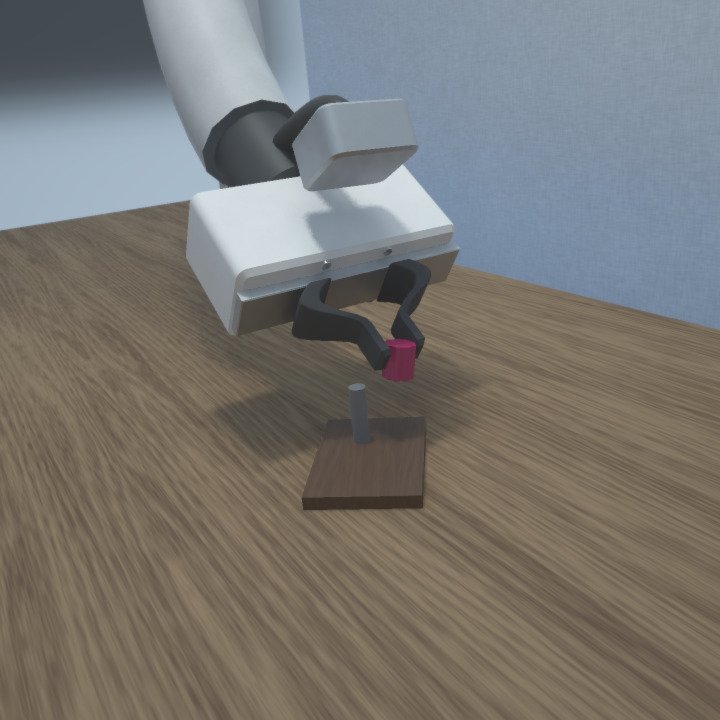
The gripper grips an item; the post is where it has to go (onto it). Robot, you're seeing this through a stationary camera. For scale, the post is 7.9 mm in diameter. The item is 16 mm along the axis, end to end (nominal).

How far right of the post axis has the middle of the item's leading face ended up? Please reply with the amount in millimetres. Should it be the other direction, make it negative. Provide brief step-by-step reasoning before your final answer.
Leading end at (397, 376), post at (356, 386)
Gap along the axis ≈ 1.5 mm
Pushed straight on, it lands at (398, 379)
Its miss has a component of 41.8 px right
Scale that way ≈ 2.18 px/mm
Offset = 41.8 / 2.18 = 19.2 mm
Answer: +19.2

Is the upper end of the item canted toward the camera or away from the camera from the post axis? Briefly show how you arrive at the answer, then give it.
If it were straight, the item would be seen about 68° from end-on
It's seen about 72° from end-on
Its upper end leans 72 - 68 = 4° away from the camera, so its leading end points toward the camera
Answer: away

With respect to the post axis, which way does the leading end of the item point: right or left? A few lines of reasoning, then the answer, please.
Leading end at (397, 376)
10 mm back along its center line: (399, 355)
If it were straight, that would be at (396, 356)
The difference has a component of 2.8 px right
At about 2.2 px/mm, that's 2.8 / 2.2 = 1.3 mm
Its upper end leans asin(1.3 / 10) = 7° that way, so its leading end points left
Answer: left

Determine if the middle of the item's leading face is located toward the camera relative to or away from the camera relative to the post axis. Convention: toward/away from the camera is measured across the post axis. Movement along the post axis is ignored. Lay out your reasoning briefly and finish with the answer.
Leading end at (397, 376), post at (356, 386)
Gap along the axis ≈ 1.5 mm
Pushed straight on, it lands at (398, 379)
Its miss has a component of 3.8 px away from the camera
Scale that way ≈ 0.85 px/mm
Offset = 3.8 / 0.85 = 4.5 mm
Answer: away

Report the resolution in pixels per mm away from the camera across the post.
0.9

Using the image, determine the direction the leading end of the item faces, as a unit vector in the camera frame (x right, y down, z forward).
[-0.04, 0.96, 0.29]
